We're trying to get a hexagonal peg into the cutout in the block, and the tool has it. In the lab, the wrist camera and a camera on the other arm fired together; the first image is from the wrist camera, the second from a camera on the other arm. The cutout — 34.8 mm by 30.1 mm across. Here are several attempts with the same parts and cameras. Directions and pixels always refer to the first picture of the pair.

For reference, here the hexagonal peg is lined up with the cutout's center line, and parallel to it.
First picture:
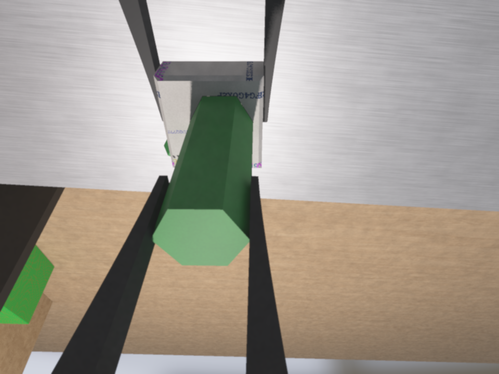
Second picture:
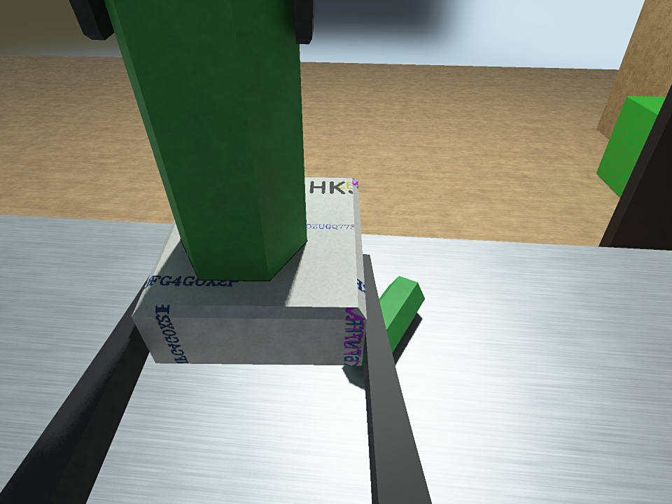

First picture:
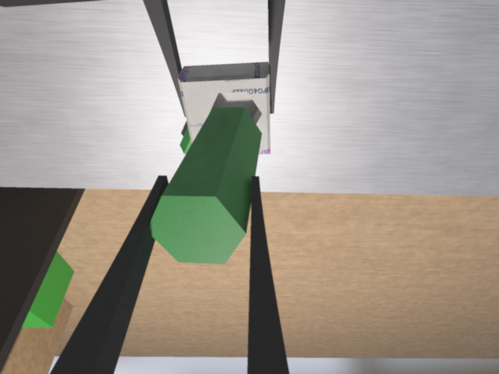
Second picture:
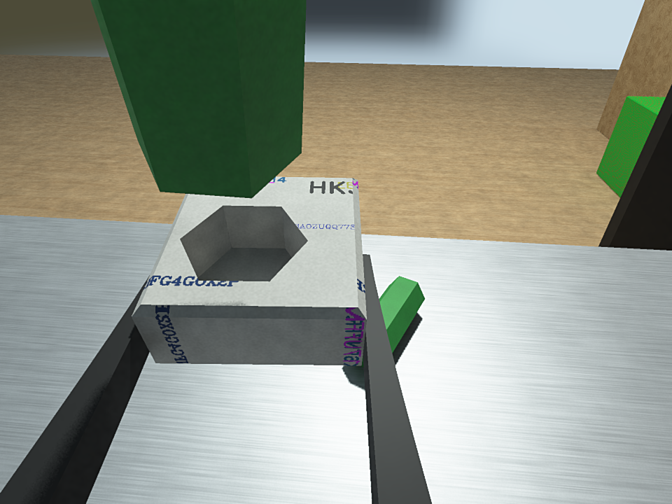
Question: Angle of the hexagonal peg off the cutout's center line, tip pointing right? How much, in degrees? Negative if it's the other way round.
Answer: 5
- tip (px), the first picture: x=231, y=133

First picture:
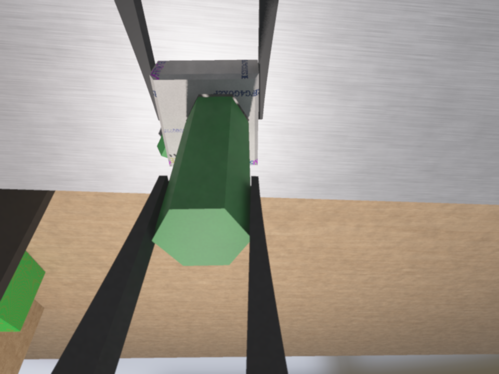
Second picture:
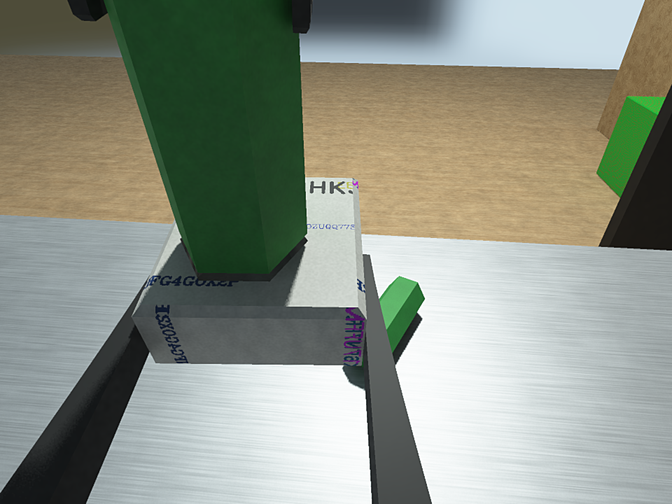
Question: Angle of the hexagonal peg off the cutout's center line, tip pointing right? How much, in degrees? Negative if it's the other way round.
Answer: 0
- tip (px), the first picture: x=217, y=122

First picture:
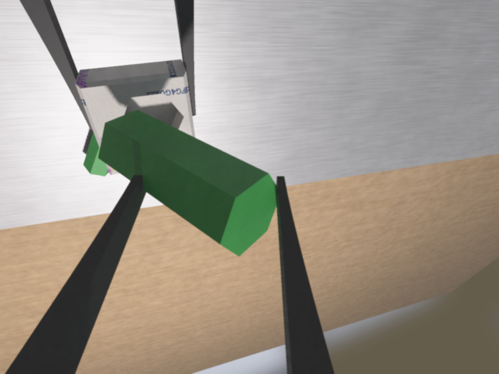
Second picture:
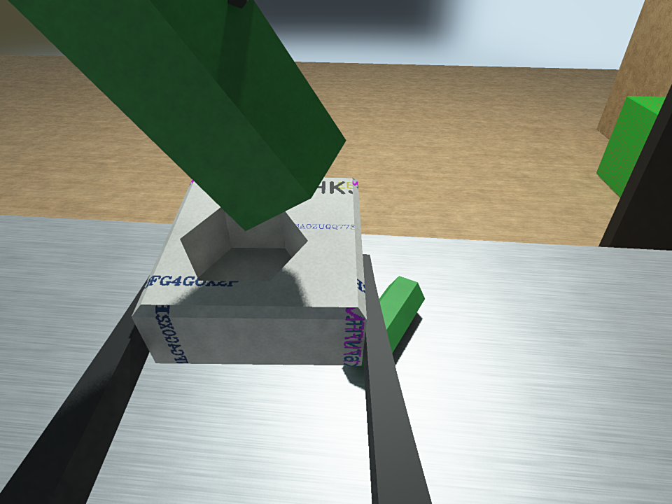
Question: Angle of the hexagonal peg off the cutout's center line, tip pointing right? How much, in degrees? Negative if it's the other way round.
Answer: -32
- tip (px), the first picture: x=130, y=143

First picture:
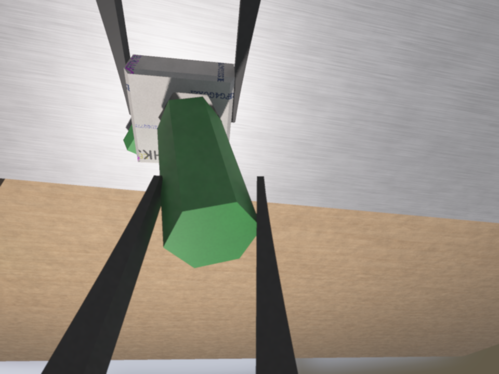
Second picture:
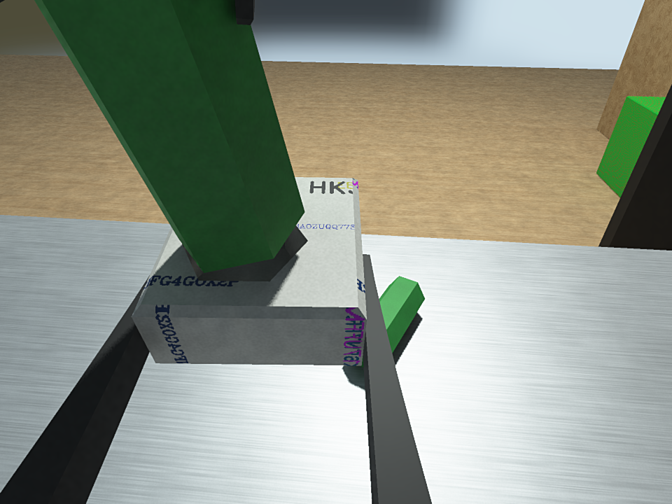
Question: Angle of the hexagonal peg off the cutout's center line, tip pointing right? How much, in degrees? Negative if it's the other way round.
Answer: -10
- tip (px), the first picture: x=189, y=124
